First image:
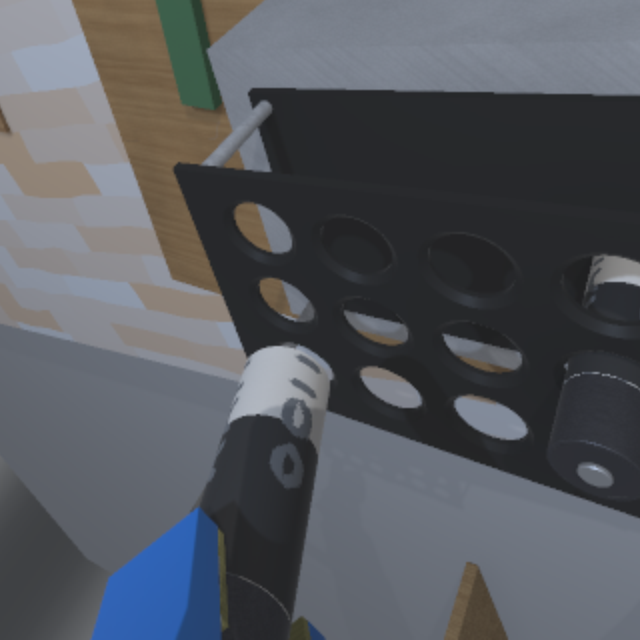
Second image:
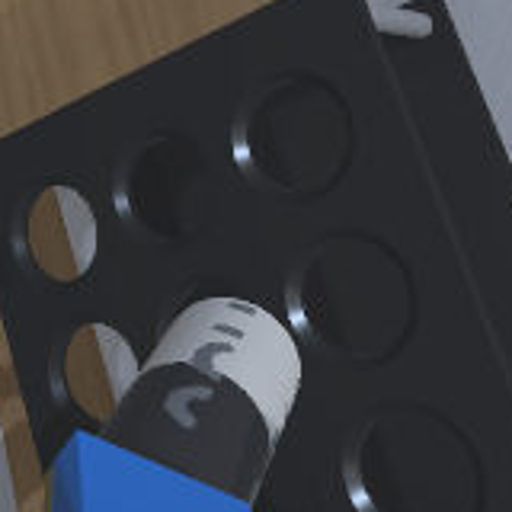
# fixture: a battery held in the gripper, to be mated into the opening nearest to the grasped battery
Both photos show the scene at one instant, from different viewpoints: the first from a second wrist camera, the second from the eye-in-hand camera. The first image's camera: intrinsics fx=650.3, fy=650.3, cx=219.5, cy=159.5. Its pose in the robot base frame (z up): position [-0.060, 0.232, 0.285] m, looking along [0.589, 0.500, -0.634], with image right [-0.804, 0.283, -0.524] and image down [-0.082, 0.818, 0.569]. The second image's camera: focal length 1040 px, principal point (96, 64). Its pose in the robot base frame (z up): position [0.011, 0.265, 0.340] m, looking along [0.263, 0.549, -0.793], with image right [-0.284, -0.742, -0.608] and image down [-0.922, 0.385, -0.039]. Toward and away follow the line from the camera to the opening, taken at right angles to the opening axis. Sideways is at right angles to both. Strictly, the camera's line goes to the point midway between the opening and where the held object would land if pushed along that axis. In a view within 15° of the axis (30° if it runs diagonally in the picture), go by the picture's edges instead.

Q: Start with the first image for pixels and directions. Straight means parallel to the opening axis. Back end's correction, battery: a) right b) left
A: b

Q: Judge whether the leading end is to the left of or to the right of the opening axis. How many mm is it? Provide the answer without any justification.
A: Right, 1.9 mm

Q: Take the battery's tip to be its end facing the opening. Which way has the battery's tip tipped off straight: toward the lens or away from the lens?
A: Away from the lens, by 17°.

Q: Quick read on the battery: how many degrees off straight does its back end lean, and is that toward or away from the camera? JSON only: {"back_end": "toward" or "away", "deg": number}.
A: {"back_end": "toward", "deg": 17}
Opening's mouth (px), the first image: (352, 250)
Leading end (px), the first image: (286, 378)
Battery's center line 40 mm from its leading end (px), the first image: (241, 562)
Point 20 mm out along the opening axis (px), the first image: (319, 306)
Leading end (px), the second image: (232, 360)
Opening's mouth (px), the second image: (348, 298)
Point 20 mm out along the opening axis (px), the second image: (293, 317)
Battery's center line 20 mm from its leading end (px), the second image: (189, 441)
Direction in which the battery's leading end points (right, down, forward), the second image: [0.37, -0.21, 0.91]
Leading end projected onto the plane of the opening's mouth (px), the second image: (358, 313)
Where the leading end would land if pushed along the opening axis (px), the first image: (362, 250)
